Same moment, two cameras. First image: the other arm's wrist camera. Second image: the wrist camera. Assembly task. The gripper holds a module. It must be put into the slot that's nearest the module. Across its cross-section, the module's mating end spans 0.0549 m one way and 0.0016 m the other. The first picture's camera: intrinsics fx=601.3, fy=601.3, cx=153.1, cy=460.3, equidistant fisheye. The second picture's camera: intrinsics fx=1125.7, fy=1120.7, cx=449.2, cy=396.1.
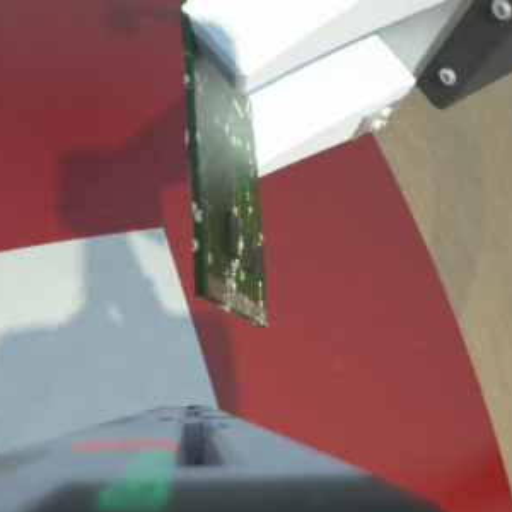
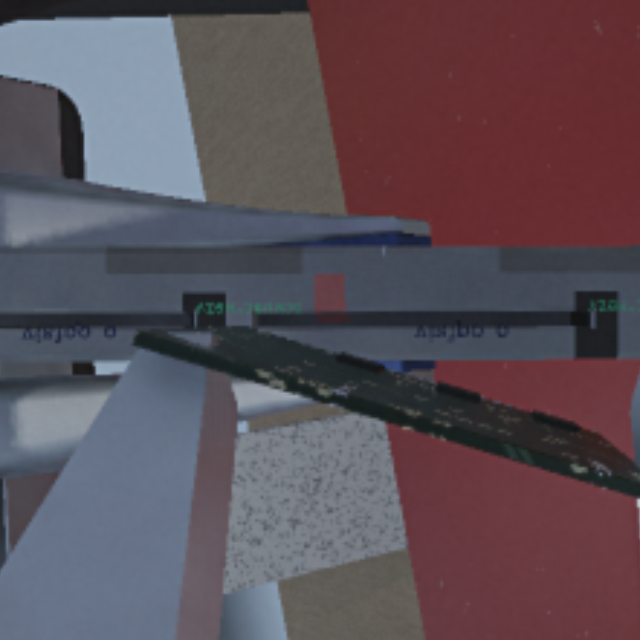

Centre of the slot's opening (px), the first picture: [192, 411]
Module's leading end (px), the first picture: [239, 315]
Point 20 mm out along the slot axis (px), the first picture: [188, 309]
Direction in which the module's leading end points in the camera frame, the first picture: [0.03, 0.99, 0.12]
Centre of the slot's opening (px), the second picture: [423, 319]
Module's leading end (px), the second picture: [420, 383]
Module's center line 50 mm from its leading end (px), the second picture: [405, 411]
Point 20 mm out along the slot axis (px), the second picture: [422, 319]
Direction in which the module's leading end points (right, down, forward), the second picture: [0.01, -0.07, 1.00]
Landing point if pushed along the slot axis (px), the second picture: [422, 377]
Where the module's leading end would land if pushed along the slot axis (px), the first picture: [242, 410]

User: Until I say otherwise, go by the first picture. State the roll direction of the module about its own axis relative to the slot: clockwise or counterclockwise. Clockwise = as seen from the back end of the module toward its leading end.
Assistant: Clockwise

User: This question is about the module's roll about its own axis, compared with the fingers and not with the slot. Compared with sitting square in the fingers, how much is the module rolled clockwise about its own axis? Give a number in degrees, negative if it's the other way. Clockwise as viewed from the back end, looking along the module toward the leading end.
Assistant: +17
